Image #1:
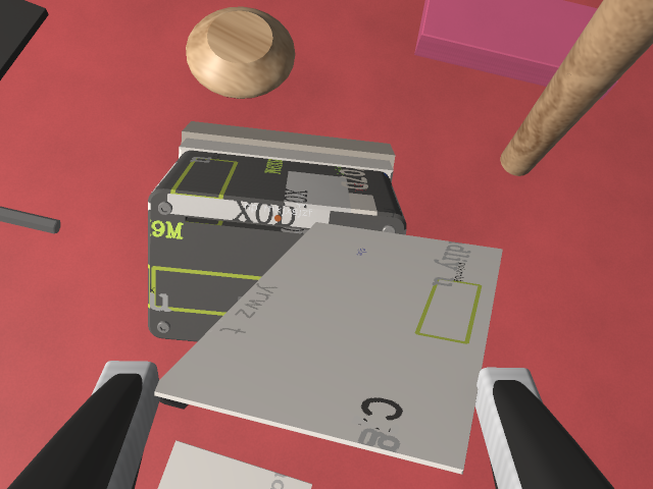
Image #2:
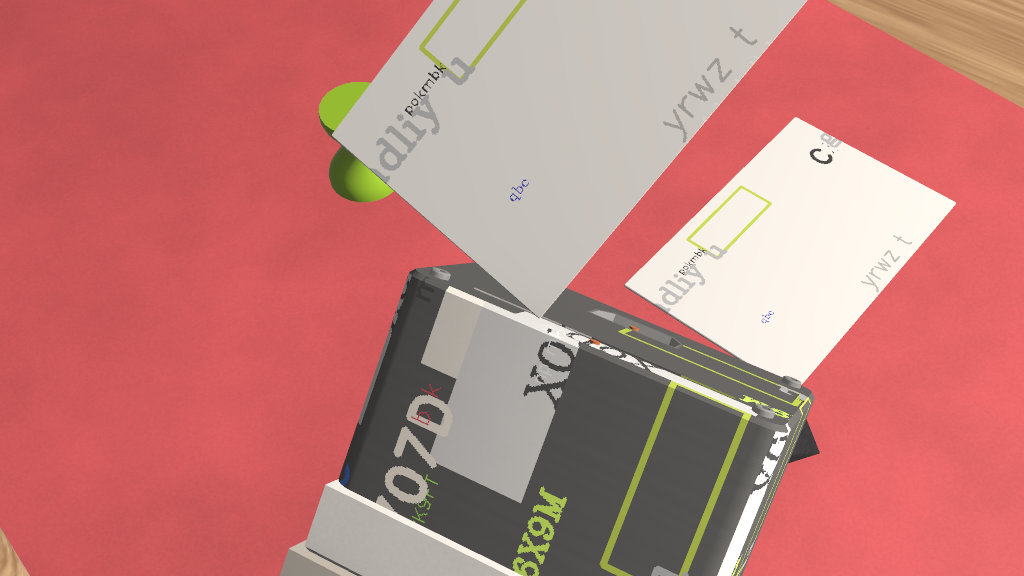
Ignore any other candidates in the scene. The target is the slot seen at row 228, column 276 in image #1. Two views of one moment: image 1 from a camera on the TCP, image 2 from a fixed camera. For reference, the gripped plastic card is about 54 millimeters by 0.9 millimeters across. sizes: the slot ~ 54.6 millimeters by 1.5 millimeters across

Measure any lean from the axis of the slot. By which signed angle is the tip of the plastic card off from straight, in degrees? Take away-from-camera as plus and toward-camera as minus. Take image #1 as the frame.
+2°
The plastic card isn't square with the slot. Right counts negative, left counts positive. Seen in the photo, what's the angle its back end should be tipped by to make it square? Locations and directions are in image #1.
-20°
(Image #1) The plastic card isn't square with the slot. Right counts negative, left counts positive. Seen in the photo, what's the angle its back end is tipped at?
20°
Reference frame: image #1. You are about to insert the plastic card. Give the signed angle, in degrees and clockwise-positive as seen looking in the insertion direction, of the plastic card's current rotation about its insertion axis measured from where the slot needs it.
-6°
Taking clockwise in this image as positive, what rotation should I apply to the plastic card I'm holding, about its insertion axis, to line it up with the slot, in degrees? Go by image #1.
+6°
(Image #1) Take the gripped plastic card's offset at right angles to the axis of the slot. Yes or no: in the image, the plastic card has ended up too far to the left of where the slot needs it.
No
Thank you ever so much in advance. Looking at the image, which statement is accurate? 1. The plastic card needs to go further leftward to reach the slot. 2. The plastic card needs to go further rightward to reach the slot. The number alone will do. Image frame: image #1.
1
